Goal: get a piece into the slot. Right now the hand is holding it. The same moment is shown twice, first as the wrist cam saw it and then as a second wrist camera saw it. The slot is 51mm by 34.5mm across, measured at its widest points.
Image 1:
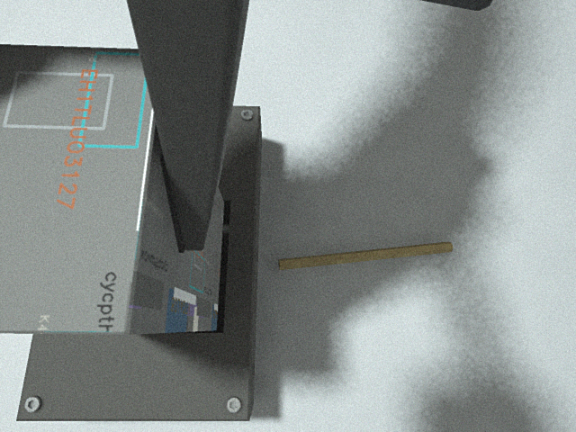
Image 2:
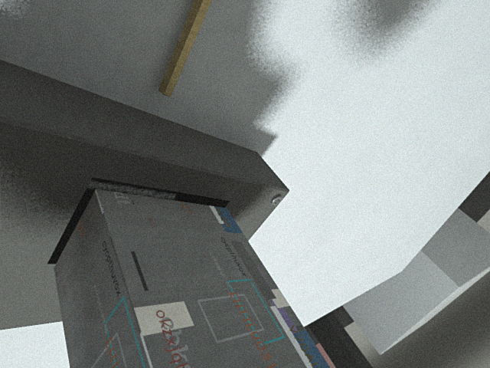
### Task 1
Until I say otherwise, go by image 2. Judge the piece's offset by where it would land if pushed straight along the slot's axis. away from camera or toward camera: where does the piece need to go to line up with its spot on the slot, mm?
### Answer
toward camera, 1.1 mm
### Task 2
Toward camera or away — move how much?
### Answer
1.1 mm toward the camera.
